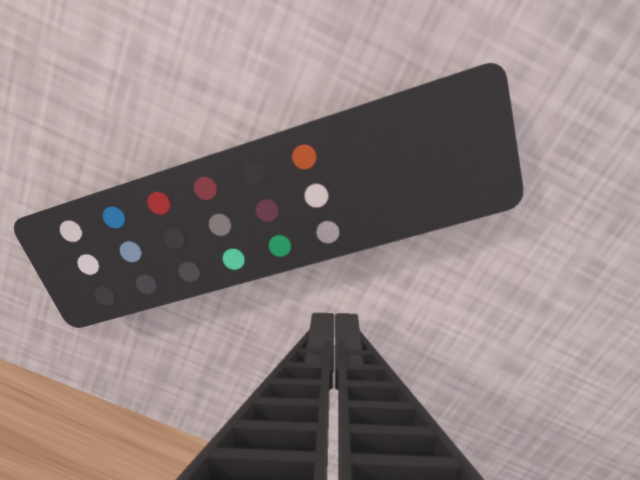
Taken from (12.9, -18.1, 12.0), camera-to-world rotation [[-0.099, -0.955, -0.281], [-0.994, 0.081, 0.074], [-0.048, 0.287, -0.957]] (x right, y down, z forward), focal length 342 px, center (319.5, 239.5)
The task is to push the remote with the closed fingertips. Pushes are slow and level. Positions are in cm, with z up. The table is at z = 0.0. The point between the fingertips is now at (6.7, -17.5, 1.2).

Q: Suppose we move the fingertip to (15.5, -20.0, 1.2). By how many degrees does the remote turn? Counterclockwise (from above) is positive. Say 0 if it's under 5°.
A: 36

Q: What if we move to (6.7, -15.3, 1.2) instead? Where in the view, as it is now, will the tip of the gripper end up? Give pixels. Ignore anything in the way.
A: (273, 325)

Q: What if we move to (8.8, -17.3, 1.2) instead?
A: (322, 264)
